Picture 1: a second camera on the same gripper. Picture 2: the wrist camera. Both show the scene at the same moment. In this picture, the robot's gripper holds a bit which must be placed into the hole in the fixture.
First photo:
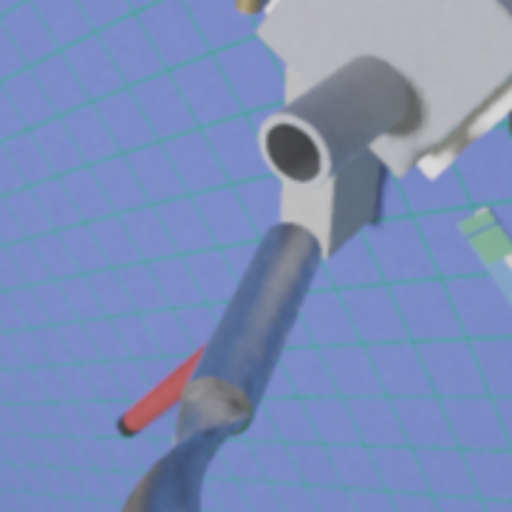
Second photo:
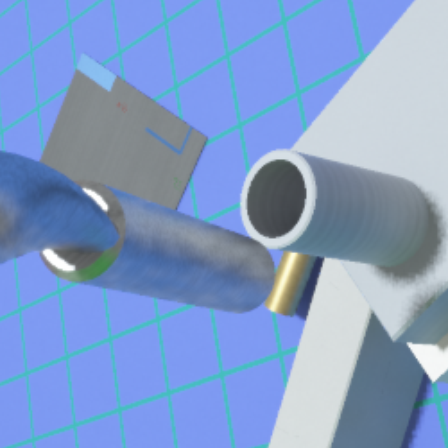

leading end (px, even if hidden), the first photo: (293, 246)
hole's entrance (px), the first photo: (293, 152)
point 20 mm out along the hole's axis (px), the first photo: (235, 197)
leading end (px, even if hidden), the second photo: (241, 275)
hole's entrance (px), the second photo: (275, 198)
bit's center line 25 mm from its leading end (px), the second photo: (177, 257)
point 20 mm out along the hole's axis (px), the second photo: (193, 182)
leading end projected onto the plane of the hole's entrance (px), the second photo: (292, 282)
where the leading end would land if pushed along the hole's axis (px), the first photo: (327, 216)

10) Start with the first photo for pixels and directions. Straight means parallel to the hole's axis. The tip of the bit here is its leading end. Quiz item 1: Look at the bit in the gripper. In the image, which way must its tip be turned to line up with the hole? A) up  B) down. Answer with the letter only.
B

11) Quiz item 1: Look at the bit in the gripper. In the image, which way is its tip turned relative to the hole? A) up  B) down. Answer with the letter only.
A

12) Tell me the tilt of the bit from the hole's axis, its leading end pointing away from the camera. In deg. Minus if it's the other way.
18

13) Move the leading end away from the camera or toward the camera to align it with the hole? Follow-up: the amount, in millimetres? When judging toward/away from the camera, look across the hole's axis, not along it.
4.8 mm toward
